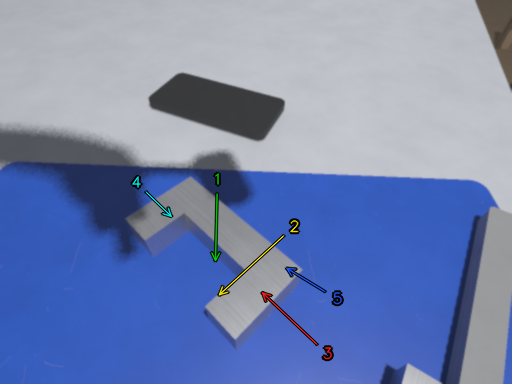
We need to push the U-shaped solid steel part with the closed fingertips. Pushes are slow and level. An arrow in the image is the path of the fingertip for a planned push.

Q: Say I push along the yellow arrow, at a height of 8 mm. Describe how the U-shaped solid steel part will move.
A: It slides, and turns clockwise by about 35° (seen from above).
